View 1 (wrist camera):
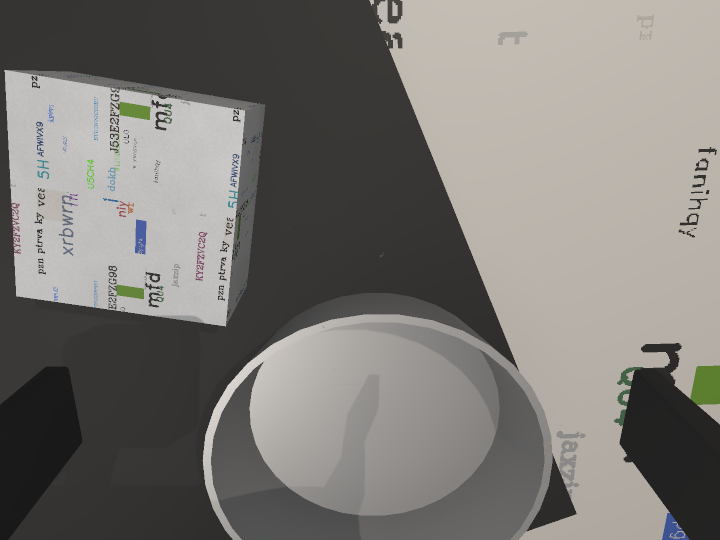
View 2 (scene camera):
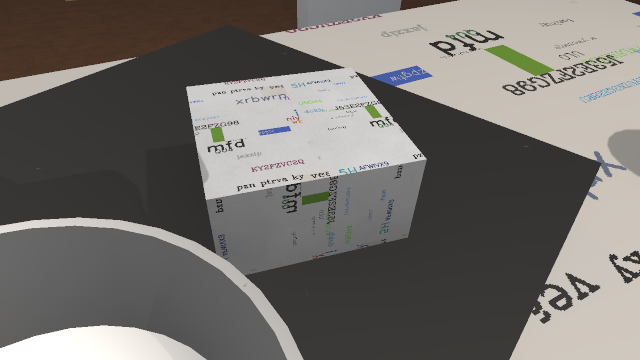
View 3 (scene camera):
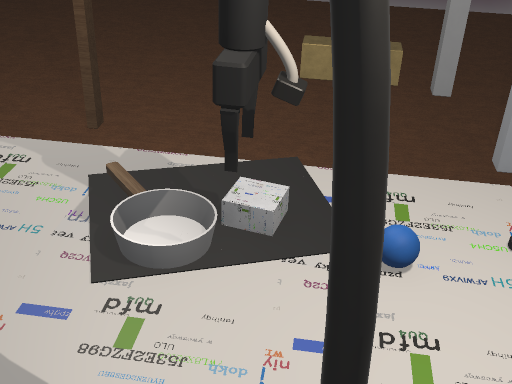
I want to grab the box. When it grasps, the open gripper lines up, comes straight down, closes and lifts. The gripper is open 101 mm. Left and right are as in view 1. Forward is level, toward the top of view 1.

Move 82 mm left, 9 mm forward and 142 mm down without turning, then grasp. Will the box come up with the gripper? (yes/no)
yes

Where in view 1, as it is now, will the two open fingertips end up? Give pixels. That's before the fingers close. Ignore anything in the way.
[42, 197] and [280, 199]

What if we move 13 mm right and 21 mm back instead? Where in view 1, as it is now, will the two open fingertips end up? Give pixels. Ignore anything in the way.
[160, 499] and [672, 500]

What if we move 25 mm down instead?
[130, 342] and [574, 344]

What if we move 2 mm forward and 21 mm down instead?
[121, 344] and [582, 346]

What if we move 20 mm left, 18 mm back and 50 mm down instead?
[104, 360] and [463, 362]
